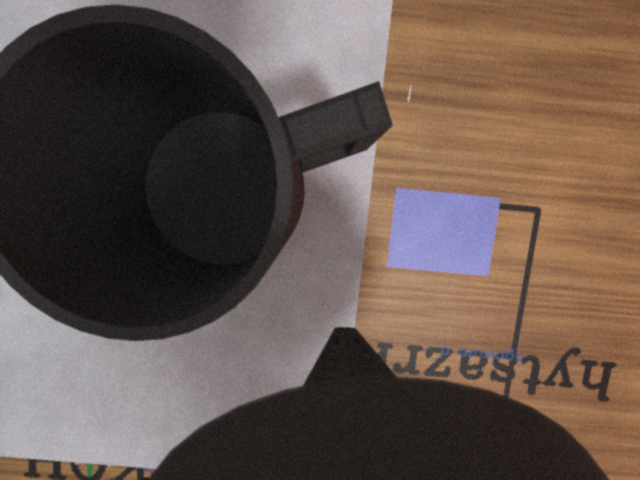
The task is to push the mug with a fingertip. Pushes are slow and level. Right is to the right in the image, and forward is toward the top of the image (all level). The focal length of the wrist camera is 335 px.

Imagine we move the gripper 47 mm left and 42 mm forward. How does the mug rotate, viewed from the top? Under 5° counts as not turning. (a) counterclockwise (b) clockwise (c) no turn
b

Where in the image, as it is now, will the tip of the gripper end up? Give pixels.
(203, 216)

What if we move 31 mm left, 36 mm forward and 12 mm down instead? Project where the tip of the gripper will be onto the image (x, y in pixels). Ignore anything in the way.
(258, 229)

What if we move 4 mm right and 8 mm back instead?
(356, 360)

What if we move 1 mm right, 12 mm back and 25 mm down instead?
(341, 339)

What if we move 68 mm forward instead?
(346, 132)

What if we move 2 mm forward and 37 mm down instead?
(337, 299)

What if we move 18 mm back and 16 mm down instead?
(340, 365)

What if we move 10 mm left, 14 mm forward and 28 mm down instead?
(314, 277)

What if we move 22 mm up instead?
(350, 369)
